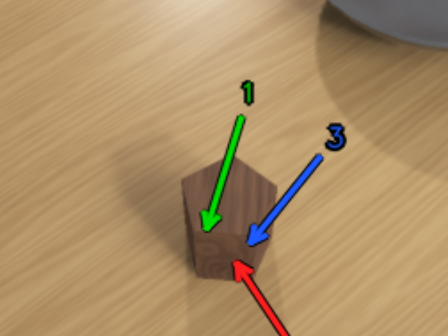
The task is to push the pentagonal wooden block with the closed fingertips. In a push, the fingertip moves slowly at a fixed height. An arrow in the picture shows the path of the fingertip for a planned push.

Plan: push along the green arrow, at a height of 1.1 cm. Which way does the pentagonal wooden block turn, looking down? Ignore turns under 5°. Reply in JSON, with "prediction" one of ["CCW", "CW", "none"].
{"prediction": "CCW"}
